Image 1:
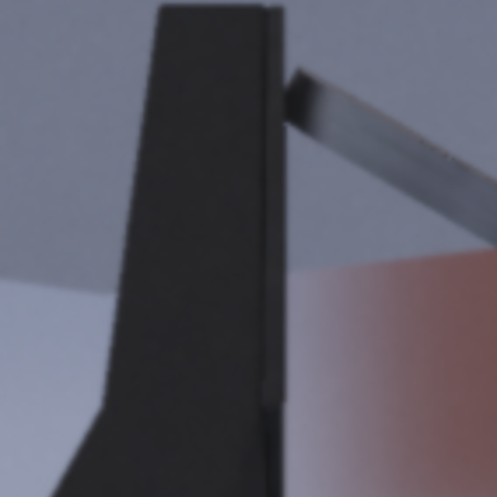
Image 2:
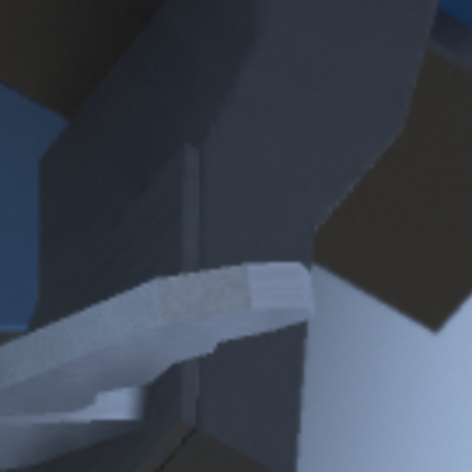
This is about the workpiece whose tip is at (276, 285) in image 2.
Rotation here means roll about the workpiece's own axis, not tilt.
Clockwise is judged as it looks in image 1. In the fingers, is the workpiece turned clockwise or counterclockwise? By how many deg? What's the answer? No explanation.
30 deg clockwise
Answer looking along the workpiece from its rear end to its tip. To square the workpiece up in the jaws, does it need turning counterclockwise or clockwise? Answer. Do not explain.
counterclockwise
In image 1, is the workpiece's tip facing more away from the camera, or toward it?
away
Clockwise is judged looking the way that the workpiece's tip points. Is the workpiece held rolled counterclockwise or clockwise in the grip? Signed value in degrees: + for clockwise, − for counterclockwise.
+30
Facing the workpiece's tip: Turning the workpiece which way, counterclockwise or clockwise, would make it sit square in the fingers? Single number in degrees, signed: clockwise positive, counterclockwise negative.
+30
